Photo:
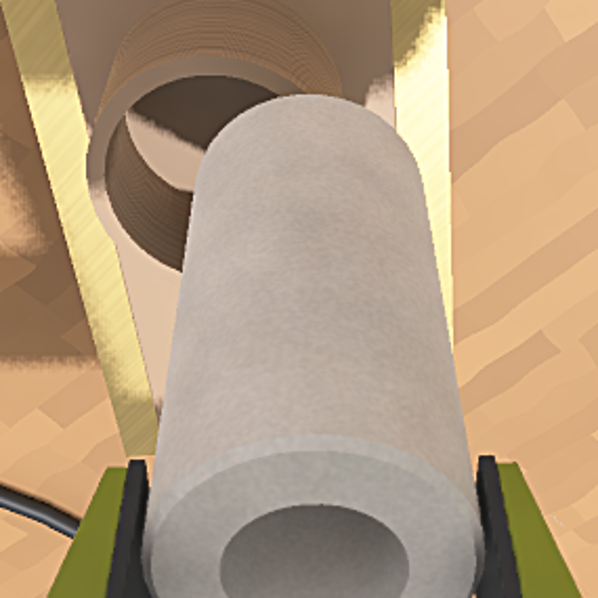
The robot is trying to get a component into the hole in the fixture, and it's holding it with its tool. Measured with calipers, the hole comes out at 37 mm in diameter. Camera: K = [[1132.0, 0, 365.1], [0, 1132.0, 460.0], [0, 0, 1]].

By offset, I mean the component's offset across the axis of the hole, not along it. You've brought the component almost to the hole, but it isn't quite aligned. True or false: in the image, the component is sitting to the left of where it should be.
False
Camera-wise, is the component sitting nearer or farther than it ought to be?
nearer
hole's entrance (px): (218, 184)
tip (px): (310, 205)
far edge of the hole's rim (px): (216, 279)
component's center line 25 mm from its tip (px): (311, 292)
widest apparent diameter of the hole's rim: 227 px
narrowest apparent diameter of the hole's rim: 202 px
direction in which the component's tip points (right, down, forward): [-0.04, -0.66, 0.75]
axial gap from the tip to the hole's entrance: 10.8 mm
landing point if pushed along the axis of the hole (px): (309, 173)
